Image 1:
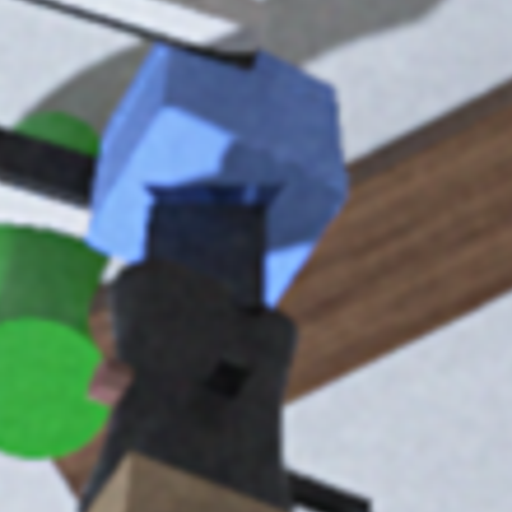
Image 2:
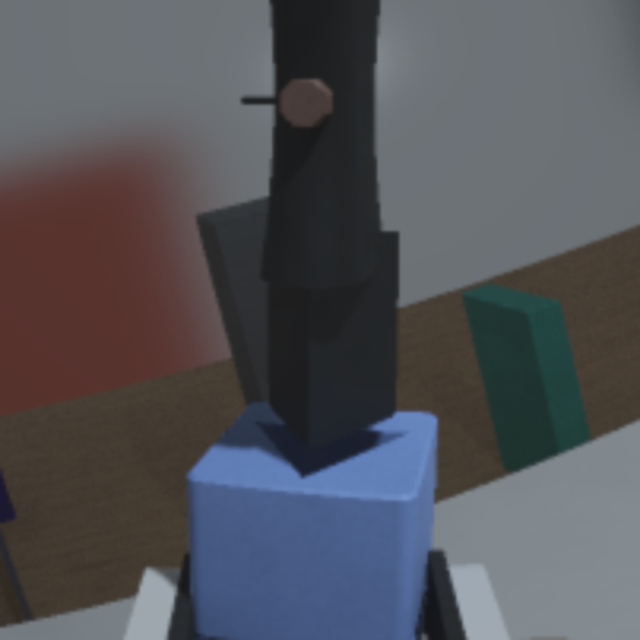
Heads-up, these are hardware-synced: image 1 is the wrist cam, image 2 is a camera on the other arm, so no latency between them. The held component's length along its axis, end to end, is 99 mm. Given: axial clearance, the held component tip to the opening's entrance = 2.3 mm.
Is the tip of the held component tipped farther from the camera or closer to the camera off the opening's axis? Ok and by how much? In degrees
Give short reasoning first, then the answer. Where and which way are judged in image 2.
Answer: If it were straight, the held component would be seen about 70° from end-on
It's seen about 70° from end-on
Its tail end leans 70 - 70 = 0°
So: 0°
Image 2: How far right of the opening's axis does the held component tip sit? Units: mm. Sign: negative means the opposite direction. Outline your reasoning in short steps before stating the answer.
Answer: Tip at [324, 425], opening at [322, 443]
Gap along the axis ≈ 2.3 mm
Pushed straight in, it lands at [324, 446]
Its miss has a component of 1.7 px right
Scale that way ≈ 10.05 px/mm
Offset = 1.7 / 10.05 = 0.2 mm
So: 0.2
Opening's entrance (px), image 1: [215, 218]
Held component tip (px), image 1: [208, 229]
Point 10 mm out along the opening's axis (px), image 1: [213, 269]
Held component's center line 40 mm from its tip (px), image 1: [196, 473]
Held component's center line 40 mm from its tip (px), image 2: [327, 21]
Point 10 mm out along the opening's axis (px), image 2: [323, 350]
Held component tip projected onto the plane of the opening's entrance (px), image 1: [208, 218]
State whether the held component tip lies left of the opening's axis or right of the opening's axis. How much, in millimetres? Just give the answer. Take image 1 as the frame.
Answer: Left, 0.8 mm
